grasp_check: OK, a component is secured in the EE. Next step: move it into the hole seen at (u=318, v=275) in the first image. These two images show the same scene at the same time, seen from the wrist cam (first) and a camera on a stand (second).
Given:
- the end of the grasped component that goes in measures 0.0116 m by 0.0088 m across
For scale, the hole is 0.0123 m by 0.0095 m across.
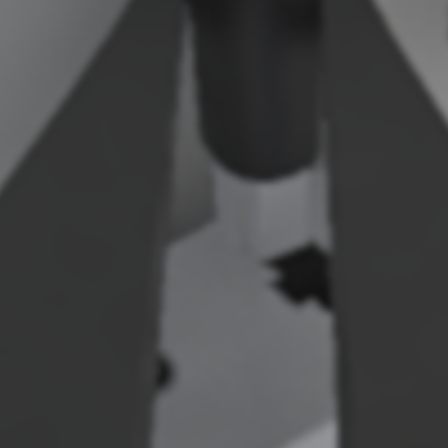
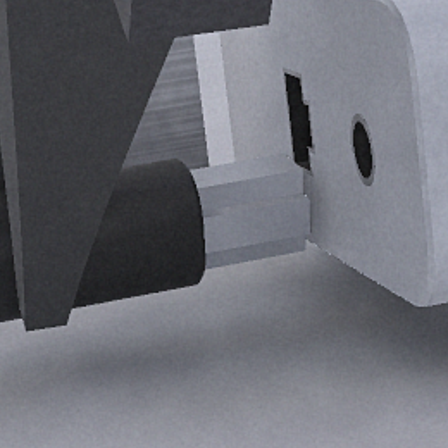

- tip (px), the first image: (264, 226)
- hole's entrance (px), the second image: (297, 121)
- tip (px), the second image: (296, 201)

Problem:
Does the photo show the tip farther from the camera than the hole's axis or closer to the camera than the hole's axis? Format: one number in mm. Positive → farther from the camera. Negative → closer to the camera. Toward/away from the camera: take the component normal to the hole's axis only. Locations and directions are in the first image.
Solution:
8

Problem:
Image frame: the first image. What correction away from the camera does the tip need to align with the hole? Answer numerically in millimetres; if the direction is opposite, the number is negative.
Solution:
-8

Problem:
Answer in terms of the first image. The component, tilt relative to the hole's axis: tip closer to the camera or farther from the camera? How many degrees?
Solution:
farther, 2 deg

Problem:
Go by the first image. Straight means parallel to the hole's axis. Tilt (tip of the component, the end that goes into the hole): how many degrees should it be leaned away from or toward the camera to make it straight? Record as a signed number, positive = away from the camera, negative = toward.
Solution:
-2°
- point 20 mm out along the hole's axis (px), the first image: (322, 157)
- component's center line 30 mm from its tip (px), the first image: (255, 46)
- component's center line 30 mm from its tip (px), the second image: (80, 241)

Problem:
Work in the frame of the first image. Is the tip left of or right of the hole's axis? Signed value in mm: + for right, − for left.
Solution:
-7

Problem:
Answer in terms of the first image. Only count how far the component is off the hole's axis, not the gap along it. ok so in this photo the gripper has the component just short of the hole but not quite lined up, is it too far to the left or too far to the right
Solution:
too far to the left
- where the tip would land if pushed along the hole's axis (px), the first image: (264, 234)
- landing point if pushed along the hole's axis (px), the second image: (307, 199)
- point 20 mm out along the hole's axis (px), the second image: (151, 146)

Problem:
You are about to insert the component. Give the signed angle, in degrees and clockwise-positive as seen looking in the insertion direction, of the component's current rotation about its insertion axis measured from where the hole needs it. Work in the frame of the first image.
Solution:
+11°
